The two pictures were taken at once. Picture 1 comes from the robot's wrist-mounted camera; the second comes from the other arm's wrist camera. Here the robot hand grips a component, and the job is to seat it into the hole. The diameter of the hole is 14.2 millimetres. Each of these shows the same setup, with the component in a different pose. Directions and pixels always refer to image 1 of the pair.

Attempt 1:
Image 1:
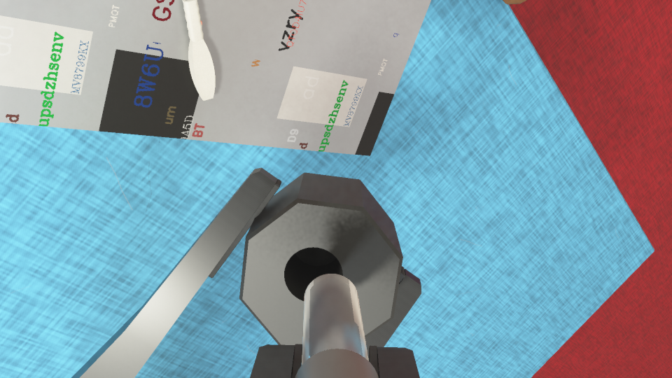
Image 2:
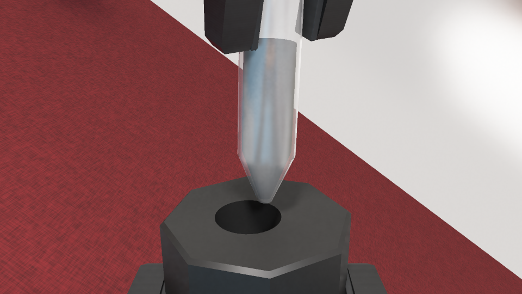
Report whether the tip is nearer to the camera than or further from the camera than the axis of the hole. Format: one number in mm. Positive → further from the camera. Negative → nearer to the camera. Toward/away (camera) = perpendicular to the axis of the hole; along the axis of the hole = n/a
0.2
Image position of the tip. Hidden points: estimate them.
(330, 281)
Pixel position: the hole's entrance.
(313, 275)
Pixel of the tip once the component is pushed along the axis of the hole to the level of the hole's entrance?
(330, 277)
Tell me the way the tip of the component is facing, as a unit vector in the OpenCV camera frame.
[-0.02, -0.22, 0.98]

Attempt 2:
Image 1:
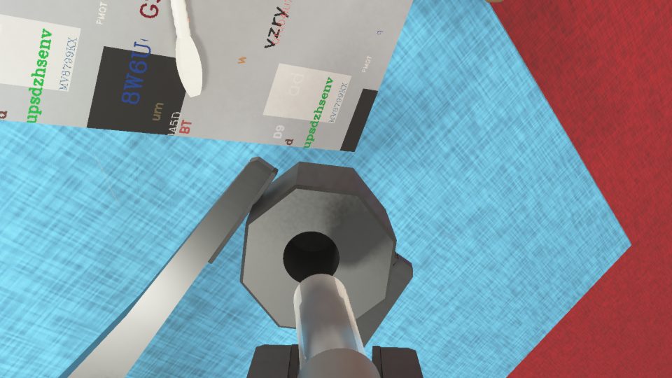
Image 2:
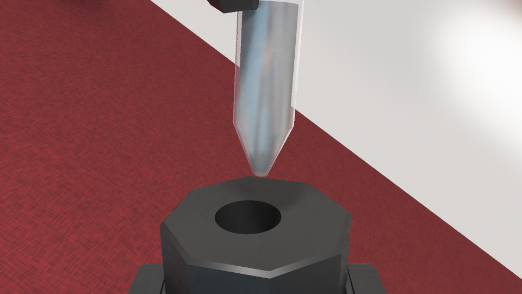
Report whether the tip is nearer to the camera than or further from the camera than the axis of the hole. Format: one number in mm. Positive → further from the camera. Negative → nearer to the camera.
2.3
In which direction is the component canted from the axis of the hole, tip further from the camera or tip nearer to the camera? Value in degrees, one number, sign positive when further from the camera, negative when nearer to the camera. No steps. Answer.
0
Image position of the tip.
(317, 282)
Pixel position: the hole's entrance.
(311, 258)
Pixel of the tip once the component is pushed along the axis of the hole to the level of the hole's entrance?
(317, 267)
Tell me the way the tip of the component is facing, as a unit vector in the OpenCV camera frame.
[-0.09, -0.22, 0.97]

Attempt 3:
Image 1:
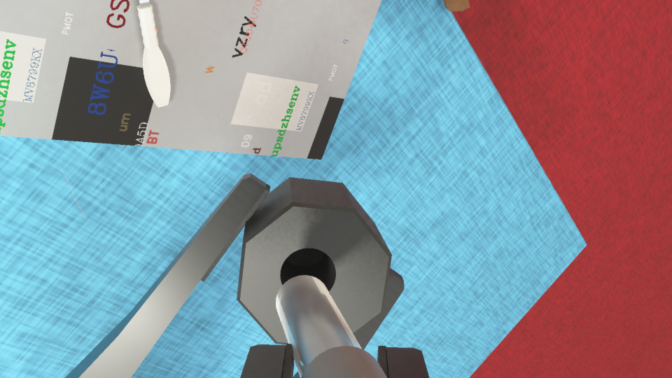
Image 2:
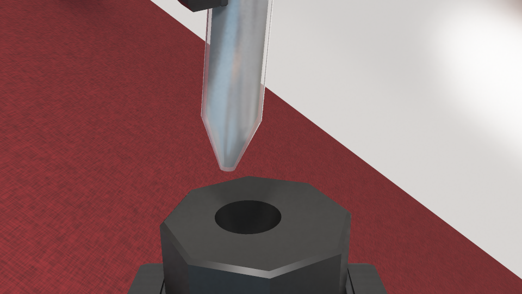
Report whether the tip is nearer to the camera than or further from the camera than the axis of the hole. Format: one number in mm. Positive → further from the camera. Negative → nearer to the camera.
-2.2
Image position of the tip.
(295, 284)
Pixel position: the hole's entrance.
(308, 274)
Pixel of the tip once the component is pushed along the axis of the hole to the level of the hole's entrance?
(293, 268)
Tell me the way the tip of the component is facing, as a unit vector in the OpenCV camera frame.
[-0.21, -0.20, 0.96]

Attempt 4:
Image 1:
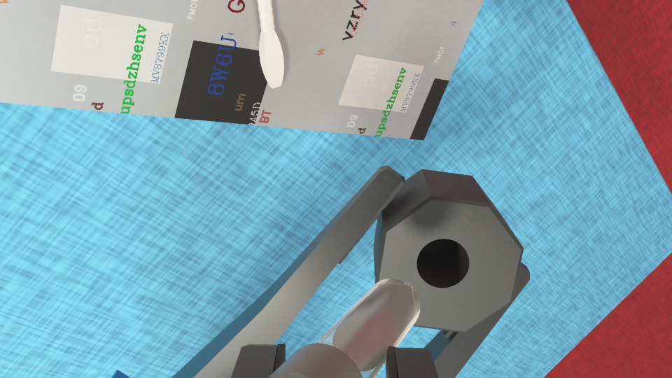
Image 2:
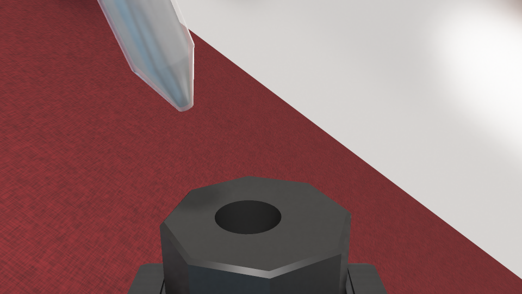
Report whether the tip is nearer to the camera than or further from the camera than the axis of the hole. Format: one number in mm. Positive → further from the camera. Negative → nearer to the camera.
-6.2
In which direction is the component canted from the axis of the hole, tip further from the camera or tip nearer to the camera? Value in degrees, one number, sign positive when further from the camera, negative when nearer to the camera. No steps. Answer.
8
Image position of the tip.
(407, 289)
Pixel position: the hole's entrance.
(443, 263)
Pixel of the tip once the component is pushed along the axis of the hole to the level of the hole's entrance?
(401, 250)
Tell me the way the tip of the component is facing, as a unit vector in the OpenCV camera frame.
[0.38, -0.18, 0.91]

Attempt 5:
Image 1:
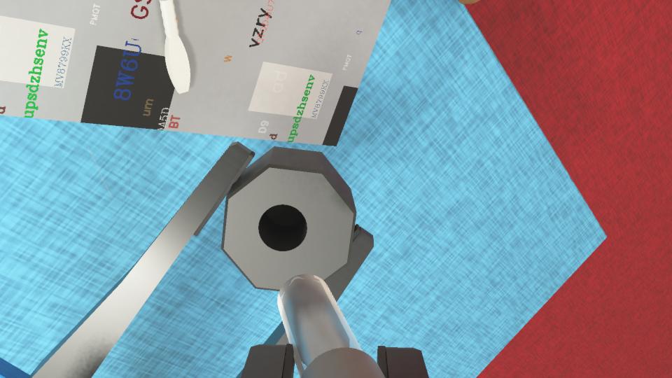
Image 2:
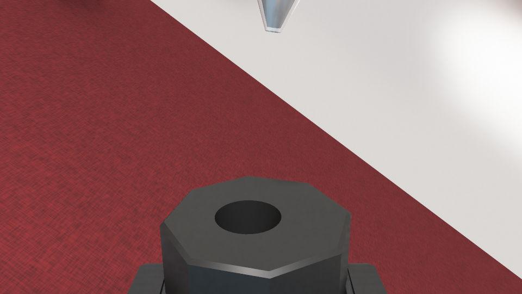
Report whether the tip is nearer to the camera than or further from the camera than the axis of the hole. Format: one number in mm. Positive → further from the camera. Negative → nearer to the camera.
1.5
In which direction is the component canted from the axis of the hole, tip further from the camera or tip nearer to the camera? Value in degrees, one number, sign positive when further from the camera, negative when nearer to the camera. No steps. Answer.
1
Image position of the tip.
(297, 282)
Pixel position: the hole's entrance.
(282, 228)
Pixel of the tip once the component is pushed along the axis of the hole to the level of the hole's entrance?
(299, 234)
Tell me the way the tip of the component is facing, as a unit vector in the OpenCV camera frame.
[-0.19, -0.22, 0.96]
